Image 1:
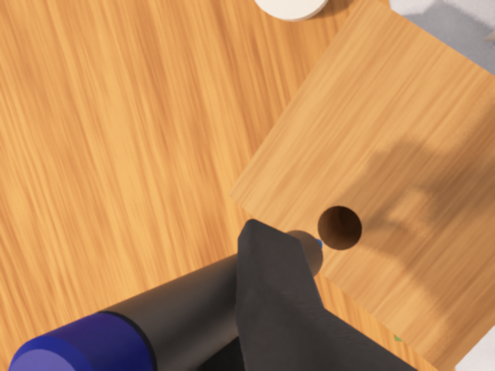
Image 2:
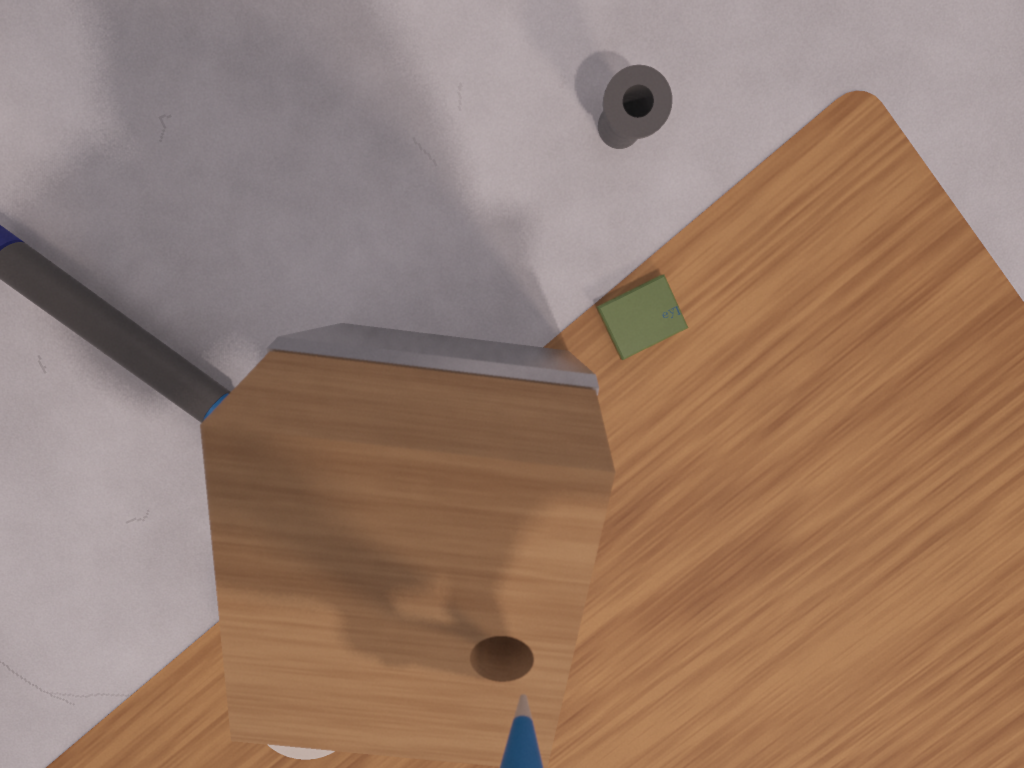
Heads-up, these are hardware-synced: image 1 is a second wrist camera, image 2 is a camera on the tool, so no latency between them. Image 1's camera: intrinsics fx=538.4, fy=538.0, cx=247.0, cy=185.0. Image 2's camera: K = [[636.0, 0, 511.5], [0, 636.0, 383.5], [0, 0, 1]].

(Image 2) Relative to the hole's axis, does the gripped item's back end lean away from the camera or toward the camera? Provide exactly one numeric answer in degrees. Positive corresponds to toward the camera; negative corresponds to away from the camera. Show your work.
Leading end at [523, 696]
10 mm back along its center line: [522, 746]
If it were straight, that would be at [523, 745]
The difference has a component of 0.8 px away from the camera
At about 3.7 px/mm, that's 0.8 / 3.7 = 0.2 mm
Its back end leans asin(0.2 / 10) = 1° that way, so its leading end points toward the camera
Answer: -1
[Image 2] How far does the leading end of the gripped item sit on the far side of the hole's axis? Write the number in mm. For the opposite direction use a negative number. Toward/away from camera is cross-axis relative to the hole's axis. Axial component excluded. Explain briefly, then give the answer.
Image 2: leading end at [523, 696], hole at [501, 659]
Image 1: leading end at [321, 242], hole at [339, 228]
Let g be the gap along the axis, d the offset away from image 2's camera, and s the offset to the right in image 2
s ≈ 4.4 mm
In image 2 it looks 6.4 mm out along the axis: 0.75 g + 0.66 d - 0.01 s = 6.4
In image 1 it looks 0.3 mm across the axis (down is positive): -0.92 d + 0.38 s = 0.3
Solving: g = 7.3 mm, d = 1.5 mm
Answer: +1.5
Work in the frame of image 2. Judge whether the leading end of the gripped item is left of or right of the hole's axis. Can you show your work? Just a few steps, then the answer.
Leading end at [523, 696], hole at [501, 659]
Gap along the axis ≈ 7.3 mm
Pushed straight in, it lands at [523, 665]
Its miss has a component of 21.6 px right
Scale that way ≈ 4.94 px/mm
Offset = 21.6 / 4.94 = 4.4 mm
Answer: Right
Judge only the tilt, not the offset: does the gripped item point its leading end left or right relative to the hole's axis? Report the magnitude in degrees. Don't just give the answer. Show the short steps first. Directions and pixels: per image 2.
Leading end at [523, 696]
10 mm back along its center line: [522, 746]
If it were straight, that would be at [523, 745]
The difference has a component of 1.2 px left
At about 5.61 px/mm, that's 1.2 / 5.61 = 0.2 mm
Its back end leans asin(0.2 / 10) = 1° that way, so its leading end points right
Answer: Right, 1 deg
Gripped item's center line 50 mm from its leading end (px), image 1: [253, 281]
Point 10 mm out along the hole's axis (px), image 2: [500, 703]
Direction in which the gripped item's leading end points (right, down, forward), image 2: [0.04, -0.45, 0.89]
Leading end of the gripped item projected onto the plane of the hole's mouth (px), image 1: [327, 237]
